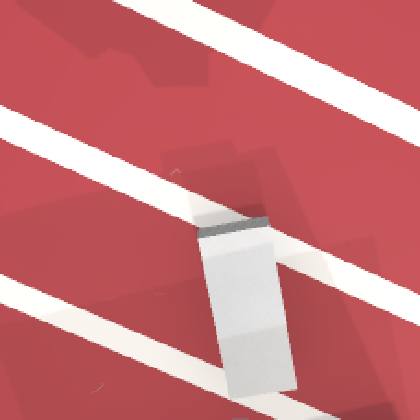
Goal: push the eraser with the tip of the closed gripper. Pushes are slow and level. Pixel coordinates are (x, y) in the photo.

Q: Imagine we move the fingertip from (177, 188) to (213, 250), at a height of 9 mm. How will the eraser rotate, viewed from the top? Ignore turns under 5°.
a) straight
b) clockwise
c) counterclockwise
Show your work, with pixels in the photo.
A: In the photo, it goes mostly down.
The center of mass is at (248, 309).
The push's line passes through the center of mass.
Pushing down, through the center of mass, slides it with almost no turn.
Answer: a
